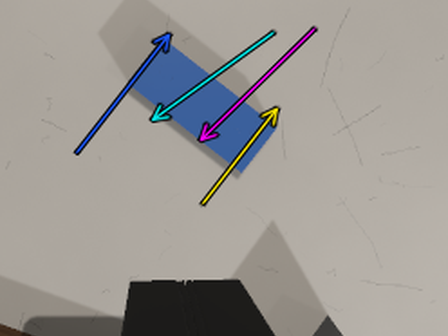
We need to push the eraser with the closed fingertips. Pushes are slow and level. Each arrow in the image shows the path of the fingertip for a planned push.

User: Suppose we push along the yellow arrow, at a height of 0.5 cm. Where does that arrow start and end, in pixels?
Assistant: From (202, 203) to (276, 109)

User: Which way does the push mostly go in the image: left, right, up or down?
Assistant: up

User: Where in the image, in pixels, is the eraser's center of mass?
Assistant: (201, 104)

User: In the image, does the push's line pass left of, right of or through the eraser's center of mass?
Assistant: Right of it

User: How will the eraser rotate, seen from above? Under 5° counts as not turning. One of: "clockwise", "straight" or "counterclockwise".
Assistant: counterclockwise
